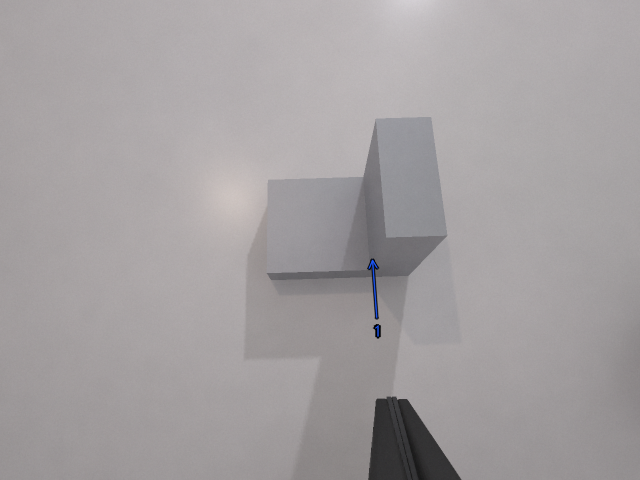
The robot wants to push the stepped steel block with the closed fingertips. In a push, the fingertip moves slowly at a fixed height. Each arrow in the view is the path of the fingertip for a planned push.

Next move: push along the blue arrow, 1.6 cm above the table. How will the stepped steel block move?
It slides along with almost no turn.
